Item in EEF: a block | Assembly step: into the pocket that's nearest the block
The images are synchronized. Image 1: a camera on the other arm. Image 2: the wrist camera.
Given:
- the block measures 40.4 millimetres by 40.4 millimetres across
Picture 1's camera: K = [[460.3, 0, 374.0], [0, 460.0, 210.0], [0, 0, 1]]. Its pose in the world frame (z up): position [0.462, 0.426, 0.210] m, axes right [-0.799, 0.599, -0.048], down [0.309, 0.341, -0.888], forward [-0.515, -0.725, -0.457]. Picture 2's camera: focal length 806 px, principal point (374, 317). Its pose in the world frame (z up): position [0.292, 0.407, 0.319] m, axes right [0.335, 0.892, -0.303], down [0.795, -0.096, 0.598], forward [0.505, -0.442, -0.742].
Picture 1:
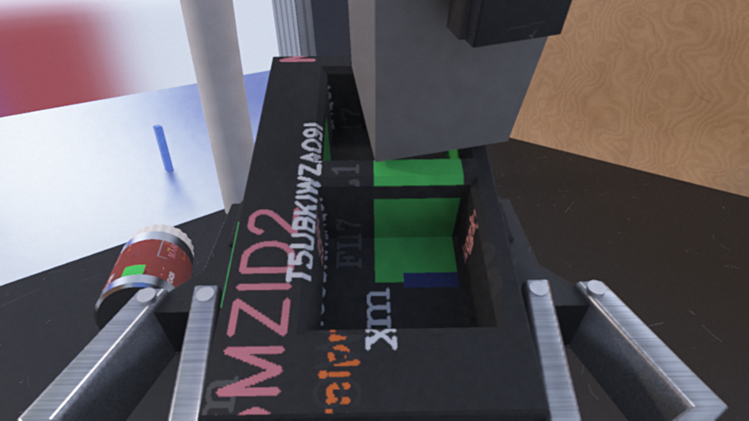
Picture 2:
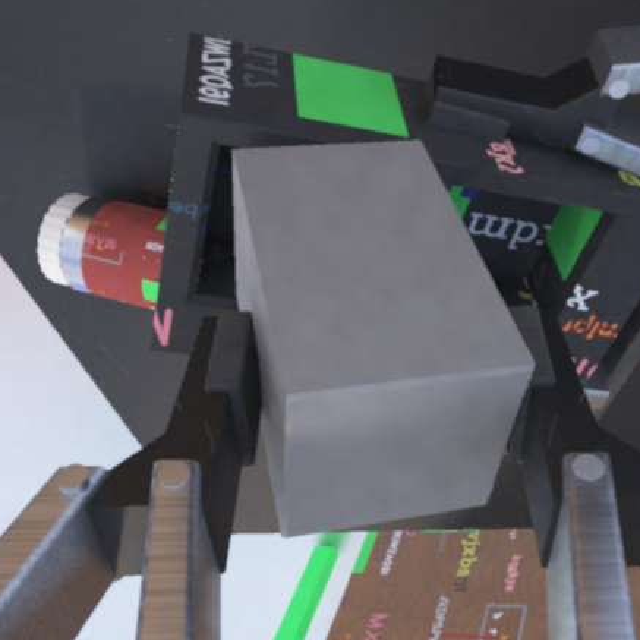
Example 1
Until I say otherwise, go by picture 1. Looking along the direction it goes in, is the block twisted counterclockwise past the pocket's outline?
Yes.

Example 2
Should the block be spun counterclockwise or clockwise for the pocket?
Clockwise

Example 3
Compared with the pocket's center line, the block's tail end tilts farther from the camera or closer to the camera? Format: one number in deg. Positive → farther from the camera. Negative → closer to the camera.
-8

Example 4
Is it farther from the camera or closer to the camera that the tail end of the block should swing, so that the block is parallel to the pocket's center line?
Farther

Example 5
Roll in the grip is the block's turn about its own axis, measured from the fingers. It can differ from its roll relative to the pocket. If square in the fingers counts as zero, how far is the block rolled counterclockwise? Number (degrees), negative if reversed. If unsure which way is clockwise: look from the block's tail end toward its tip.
-7

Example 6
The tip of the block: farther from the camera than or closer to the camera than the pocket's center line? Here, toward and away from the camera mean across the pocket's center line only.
Closer

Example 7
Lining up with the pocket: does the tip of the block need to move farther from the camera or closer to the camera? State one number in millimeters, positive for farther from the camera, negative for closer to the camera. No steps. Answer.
2.0

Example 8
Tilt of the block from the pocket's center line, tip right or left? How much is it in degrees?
Left, 1°
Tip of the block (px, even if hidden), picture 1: (425, 103)
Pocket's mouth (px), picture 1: (389, 108)
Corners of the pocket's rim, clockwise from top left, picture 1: (326, 69), (448, 67), (465, 154), (319, 156)
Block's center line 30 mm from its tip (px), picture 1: (435, 22)
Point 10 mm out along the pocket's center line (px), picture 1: (390, 82)
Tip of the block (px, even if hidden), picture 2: (323, 218)
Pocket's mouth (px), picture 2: (299, 243)
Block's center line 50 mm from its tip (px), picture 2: (376, 382)
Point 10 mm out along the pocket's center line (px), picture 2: (301, 270)
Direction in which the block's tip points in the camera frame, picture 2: [-0.24, -0.69, 0.68]
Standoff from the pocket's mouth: 4.1 mm
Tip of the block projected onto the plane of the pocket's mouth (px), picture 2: (322, 208)
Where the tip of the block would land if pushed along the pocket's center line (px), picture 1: (424, 113)

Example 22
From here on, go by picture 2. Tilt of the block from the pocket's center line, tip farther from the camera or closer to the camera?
Closer

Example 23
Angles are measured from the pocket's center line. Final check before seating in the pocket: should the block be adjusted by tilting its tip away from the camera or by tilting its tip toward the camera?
It should be adjusted by tilting its tip 2° away from the camera.
